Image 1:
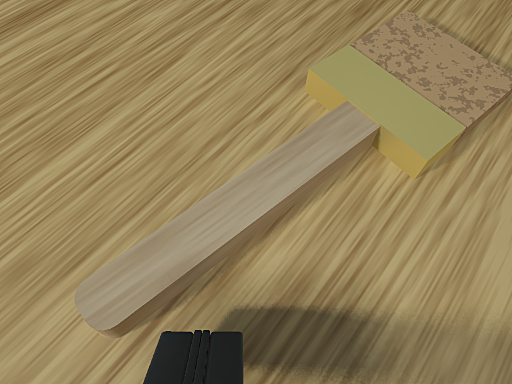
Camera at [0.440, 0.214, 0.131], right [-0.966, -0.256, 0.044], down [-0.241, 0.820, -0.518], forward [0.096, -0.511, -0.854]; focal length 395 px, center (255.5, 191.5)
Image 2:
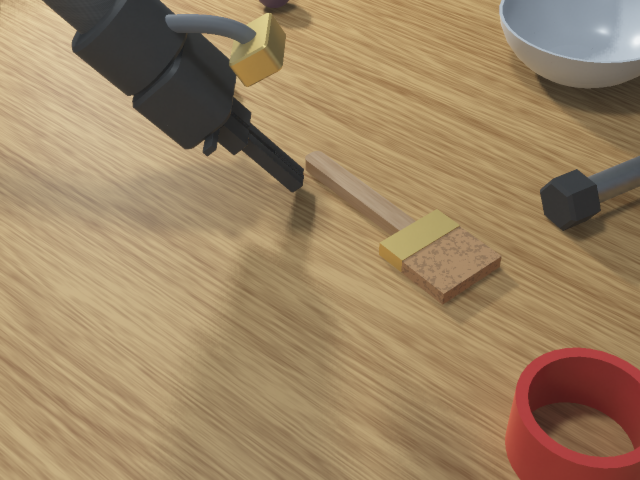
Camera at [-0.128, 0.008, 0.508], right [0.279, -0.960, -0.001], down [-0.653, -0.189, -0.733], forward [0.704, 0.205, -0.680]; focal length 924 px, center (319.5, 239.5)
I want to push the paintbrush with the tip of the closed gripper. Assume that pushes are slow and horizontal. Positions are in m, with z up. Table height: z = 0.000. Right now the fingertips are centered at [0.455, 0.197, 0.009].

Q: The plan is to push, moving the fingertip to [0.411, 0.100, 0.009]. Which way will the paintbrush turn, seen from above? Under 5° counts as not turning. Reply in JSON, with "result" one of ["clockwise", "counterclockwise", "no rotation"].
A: {"result": "no rotation"}

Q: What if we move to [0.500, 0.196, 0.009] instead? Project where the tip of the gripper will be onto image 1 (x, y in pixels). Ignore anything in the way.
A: [62, 304]

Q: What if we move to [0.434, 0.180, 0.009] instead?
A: [284, 311]
